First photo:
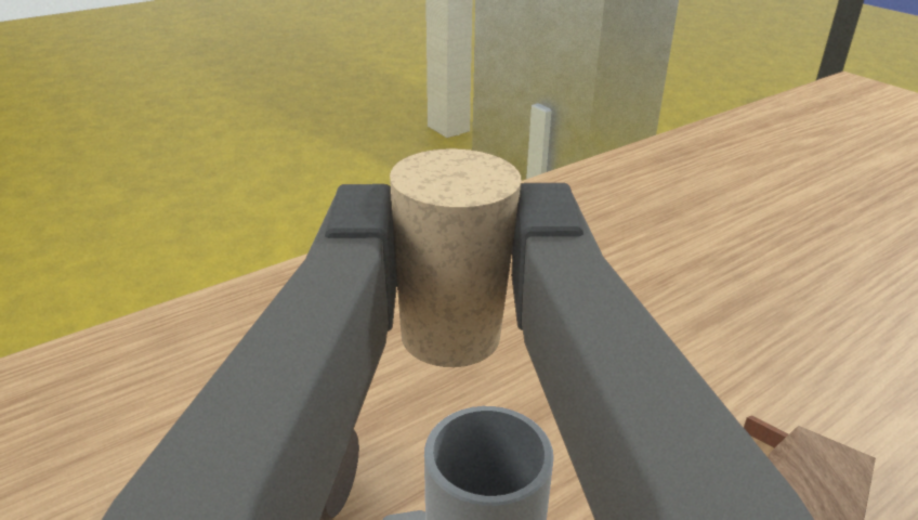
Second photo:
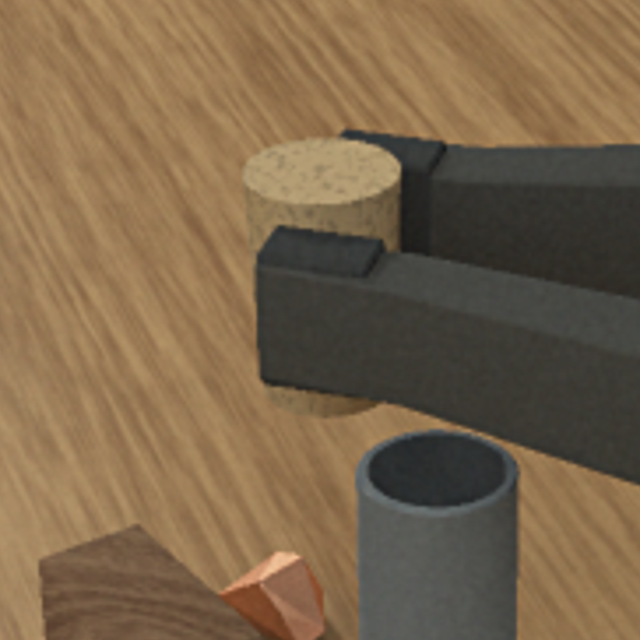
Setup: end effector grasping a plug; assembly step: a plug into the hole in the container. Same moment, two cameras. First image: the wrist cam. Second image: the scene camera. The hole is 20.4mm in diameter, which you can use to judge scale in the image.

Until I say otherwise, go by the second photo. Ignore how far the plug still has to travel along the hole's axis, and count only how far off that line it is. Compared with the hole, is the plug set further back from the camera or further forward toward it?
Further forward
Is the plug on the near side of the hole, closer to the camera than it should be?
Yes
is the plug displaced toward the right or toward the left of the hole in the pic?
toward the left
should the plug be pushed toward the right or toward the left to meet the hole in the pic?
toward the right
